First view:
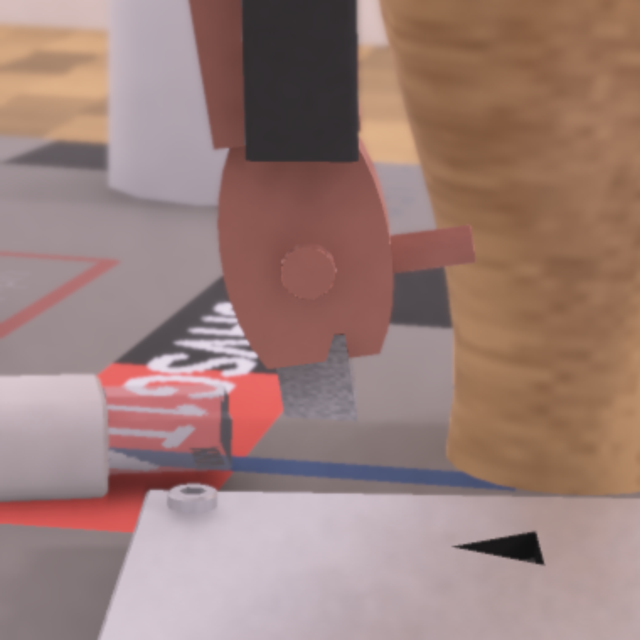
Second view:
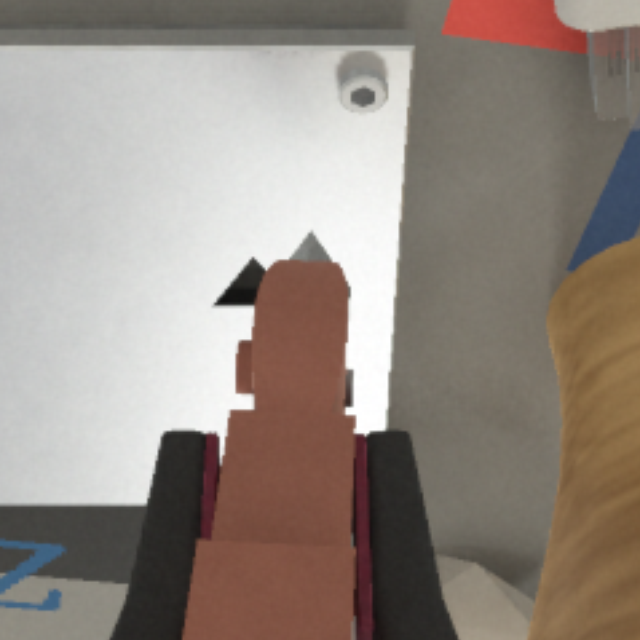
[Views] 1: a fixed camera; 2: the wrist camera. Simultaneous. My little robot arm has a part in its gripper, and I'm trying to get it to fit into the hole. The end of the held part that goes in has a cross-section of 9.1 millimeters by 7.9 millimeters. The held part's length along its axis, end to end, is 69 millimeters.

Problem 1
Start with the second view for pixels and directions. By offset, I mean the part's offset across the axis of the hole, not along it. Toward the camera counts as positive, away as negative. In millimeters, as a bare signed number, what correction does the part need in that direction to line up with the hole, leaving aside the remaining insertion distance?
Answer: -19.4
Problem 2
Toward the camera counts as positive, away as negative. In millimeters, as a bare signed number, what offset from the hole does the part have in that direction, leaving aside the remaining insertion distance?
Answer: 19.4
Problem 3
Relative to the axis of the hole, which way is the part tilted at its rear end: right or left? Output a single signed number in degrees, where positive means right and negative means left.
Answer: -4
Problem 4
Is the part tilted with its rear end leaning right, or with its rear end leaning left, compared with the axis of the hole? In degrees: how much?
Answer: left, 4°
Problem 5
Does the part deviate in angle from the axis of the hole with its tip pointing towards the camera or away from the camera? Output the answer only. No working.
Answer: away
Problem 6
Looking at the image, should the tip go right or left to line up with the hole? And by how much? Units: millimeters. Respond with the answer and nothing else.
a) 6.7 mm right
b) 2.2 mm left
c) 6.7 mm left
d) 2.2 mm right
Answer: c
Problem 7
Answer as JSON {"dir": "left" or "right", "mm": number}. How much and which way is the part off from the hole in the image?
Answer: {"dir": "right", "mm": 6.7}
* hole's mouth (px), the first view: (510, 547)
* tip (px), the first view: (333, 410)
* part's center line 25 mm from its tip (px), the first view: (298, 185)
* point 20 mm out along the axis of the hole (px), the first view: (519, 367)
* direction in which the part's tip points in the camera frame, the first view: [0.09, 0.95, 0.31]
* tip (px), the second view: (310, 264)
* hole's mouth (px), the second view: (254, 289)
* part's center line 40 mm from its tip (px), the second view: (285, 541)
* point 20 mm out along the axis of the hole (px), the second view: (250, 418)
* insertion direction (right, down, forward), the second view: [0.00, -0.74, 0.68]
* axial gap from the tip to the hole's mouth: 12.8 mm
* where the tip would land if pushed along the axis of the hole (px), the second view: (310, 183)
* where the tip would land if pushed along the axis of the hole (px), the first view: (329, 523)
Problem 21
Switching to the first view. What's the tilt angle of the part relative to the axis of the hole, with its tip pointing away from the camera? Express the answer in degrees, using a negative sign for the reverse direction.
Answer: 4
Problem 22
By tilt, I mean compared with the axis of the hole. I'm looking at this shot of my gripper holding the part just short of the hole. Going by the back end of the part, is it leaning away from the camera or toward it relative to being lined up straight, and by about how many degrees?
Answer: Toward the camera, 4°
